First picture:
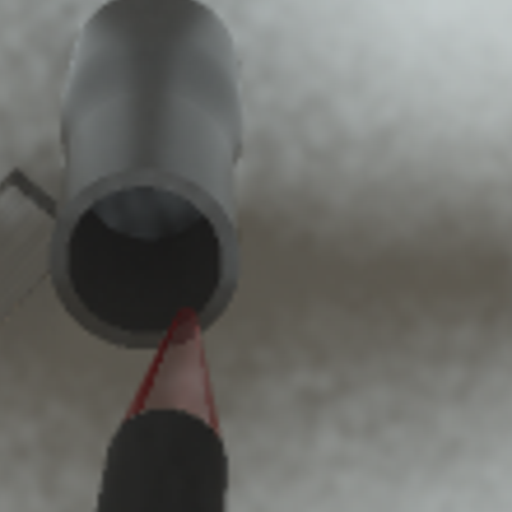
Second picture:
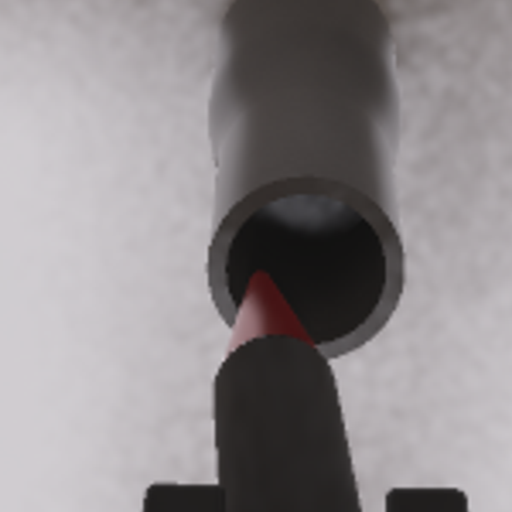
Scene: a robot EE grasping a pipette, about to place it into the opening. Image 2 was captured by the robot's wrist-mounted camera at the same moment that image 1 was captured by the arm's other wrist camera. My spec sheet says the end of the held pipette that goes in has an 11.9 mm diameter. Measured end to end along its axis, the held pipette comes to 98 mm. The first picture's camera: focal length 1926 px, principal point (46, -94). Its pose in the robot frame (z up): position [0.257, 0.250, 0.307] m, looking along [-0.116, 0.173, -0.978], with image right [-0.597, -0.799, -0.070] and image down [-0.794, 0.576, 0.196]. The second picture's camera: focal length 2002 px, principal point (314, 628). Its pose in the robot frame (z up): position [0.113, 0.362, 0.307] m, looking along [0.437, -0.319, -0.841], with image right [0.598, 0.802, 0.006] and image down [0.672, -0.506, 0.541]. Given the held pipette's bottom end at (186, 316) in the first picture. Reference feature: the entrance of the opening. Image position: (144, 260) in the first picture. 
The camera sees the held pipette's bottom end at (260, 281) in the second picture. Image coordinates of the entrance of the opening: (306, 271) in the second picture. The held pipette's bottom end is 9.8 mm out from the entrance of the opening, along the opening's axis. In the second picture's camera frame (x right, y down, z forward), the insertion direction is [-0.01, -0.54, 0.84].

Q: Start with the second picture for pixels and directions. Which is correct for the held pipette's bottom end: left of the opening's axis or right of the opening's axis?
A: Left

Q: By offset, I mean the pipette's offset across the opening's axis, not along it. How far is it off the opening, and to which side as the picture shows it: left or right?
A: 5.3 mm to the left

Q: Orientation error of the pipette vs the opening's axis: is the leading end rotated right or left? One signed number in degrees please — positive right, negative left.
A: -3

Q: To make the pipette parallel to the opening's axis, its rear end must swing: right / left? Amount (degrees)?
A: 3 degrees left

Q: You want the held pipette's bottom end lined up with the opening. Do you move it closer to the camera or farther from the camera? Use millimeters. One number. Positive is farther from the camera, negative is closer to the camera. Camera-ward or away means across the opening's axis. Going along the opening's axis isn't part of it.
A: +2.8

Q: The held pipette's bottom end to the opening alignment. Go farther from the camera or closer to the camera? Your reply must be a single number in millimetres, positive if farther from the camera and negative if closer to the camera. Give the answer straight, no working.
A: +2.8

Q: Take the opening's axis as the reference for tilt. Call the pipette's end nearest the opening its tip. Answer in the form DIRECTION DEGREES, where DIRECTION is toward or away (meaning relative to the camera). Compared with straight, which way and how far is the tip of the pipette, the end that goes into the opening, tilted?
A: away 3
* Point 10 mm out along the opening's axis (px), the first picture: (142, 292)
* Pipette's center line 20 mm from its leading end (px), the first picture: (175, 400)
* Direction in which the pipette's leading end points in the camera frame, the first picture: [0.13, -0.25, 0.96]
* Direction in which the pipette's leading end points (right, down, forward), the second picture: [-0.07, -0.49, 0.87]
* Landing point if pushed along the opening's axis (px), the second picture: (261, 248)
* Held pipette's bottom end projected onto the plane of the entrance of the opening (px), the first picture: (186, 284)

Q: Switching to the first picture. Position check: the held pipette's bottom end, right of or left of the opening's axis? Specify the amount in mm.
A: 5.3 mm right
